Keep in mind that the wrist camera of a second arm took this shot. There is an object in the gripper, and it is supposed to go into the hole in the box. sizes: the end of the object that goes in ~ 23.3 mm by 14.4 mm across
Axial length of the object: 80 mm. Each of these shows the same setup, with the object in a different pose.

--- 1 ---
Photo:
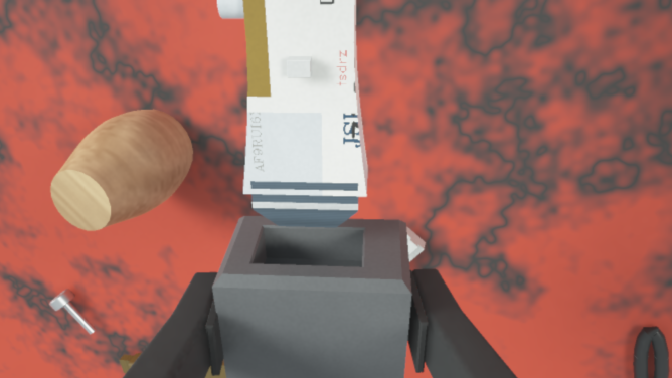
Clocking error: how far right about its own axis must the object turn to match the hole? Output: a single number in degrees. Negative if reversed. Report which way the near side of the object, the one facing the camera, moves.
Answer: 0

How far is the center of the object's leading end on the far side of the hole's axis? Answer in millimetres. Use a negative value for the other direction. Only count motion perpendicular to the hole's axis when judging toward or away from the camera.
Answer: 0.0

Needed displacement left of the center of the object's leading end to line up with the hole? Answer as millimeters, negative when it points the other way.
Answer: 0.0

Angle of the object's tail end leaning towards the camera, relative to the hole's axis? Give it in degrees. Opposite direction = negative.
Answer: 0

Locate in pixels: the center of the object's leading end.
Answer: x=309, y=218

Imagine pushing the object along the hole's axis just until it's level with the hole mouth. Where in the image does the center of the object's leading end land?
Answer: x=310, y=244

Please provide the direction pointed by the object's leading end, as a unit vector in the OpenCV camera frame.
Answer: [0.02, 0.82, 0.57]

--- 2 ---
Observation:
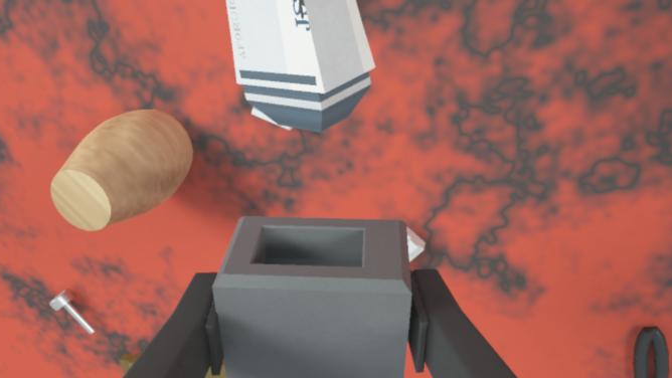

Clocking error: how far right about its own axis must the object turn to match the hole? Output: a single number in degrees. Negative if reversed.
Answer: 40

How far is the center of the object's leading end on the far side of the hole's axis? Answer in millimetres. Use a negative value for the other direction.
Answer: 1.4

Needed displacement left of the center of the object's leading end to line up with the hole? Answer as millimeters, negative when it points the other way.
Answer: 1.5

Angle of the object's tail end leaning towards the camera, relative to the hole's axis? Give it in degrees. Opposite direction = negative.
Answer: -1

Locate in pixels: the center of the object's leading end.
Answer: x=312, y=121

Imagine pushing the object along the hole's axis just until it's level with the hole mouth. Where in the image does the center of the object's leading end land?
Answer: x=315, y=241

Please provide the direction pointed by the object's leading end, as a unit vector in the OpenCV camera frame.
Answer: [0.19, 0.81, 0.55]

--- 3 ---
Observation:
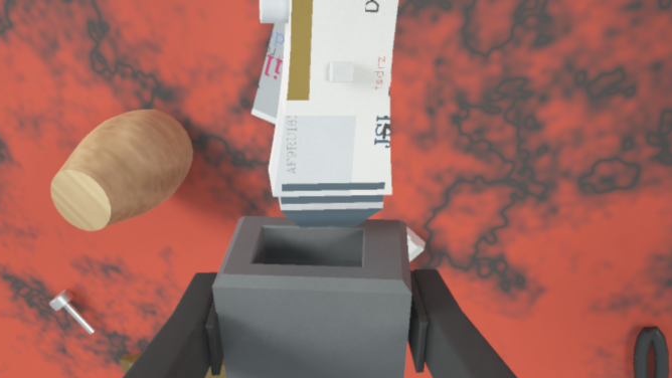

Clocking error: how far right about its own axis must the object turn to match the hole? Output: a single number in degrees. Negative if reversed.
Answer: -13

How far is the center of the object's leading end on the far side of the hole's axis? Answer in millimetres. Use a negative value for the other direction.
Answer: 3.2

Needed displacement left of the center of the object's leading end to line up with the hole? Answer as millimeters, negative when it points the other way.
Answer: 4.1

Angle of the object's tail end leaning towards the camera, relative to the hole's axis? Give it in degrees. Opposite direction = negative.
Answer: -1

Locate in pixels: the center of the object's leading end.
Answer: x=326, y=218

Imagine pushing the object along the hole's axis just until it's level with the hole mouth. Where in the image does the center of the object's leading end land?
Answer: x=326, y=237

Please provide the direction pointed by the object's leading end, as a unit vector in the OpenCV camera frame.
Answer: [-0.05, 0.83, 0.56]

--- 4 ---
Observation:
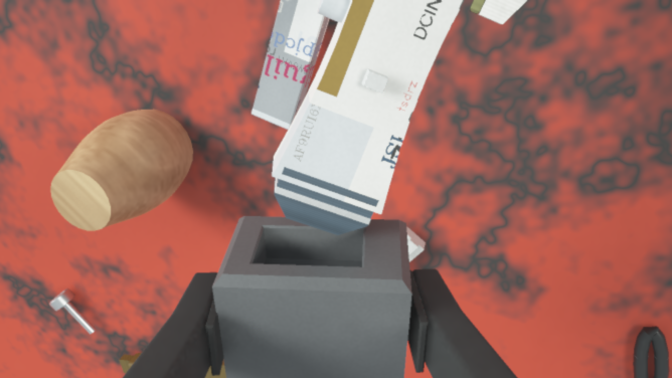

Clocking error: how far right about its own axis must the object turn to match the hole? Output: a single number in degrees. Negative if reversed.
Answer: -6

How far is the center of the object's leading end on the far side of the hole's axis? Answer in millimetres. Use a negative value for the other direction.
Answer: 5.1

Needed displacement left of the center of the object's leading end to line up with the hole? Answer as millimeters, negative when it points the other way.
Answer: 0.6

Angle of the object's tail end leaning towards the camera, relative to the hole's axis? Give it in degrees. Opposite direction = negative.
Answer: -6

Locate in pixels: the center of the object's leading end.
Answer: x=311, y=219

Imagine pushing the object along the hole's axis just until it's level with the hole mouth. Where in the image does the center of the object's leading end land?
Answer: x=312, y=234

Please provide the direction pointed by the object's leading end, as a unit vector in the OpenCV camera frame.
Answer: [-0.36, 0.82, 0.44]

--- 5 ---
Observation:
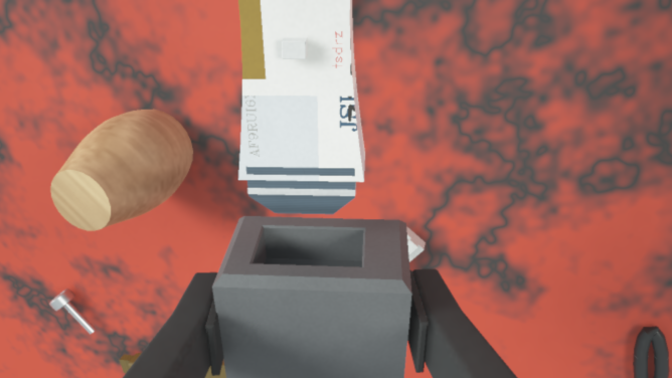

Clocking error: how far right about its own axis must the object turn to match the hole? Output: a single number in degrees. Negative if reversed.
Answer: 0

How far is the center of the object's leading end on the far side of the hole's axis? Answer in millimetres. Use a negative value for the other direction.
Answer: 0.1

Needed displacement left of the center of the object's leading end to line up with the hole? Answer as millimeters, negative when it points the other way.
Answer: -0.7

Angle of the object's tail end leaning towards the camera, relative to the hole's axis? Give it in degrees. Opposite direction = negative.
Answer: 0

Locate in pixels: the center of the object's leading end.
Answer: x=305, y=205

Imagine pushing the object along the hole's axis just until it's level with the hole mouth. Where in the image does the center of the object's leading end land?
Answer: x=307, y=244

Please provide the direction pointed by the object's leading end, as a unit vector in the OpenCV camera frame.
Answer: [0.02, 0.82, 0.57]

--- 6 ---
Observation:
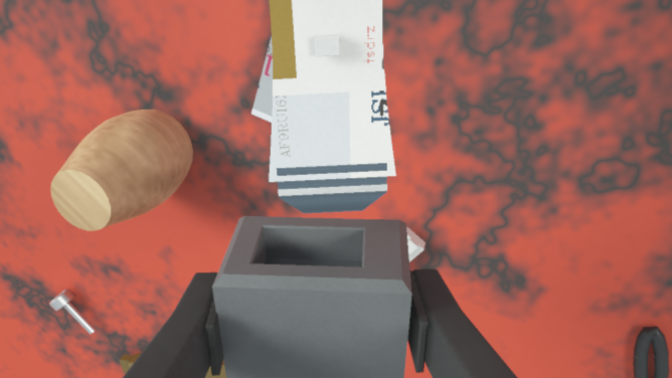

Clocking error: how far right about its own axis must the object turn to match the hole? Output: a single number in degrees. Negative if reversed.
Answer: -6

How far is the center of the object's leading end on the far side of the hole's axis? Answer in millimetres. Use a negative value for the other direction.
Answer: -0.6

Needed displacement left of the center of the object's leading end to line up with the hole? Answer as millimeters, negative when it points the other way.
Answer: 5.6

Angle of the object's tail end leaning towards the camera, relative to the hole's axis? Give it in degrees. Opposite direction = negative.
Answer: 0

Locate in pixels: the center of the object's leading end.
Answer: x=332, y=203

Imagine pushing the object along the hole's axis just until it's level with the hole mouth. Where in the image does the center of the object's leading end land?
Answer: x=332, y=245

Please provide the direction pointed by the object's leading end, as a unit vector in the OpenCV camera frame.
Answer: [0.05, 0.82, 0.57]

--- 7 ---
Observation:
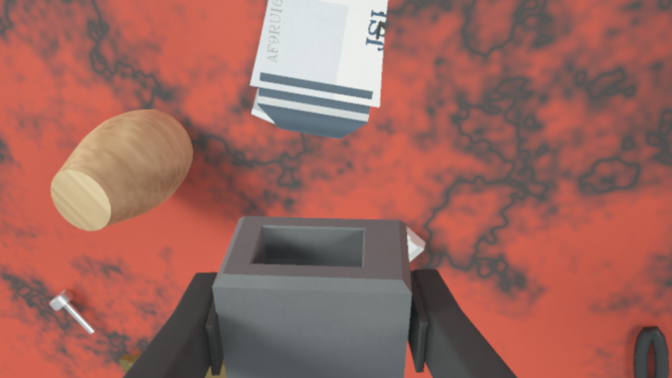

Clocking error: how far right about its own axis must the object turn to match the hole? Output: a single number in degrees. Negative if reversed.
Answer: 0

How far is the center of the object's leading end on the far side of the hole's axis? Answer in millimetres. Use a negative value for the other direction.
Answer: 6.2

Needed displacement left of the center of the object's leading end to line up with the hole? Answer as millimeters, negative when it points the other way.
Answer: 1.3

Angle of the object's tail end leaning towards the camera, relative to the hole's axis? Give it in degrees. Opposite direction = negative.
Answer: 3

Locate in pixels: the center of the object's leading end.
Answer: x=311, y=126

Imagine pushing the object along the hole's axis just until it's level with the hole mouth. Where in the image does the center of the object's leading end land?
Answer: x=314, y=231

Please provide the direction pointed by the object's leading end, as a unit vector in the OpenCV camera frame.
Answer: [-0.14, 0.78, 0.61]

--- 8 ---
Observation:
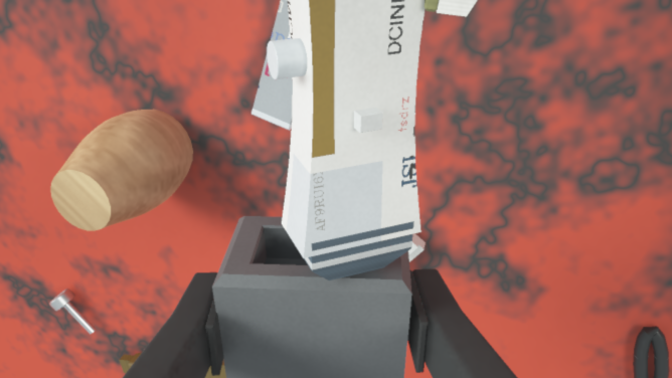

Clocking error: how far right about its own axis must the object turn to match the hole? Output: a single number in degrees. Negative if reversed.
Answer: -26

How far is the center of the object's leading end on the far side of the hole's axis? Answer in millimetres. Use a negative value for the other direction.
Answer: -9.7

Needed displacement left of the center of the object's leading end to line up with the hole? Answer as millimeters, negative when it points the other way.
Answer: 9.3

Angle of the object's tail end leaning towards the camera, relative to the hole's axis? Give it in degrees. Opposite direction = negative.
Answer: 1

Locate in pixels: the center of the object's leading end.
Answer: x=349, y=264

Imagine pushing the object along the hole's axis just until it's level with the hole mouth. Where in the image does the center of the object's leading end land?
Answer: x=349, y=266

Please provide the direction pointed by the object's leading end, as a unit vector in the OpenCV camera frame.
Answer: [0.01, 0.81, 0.59]
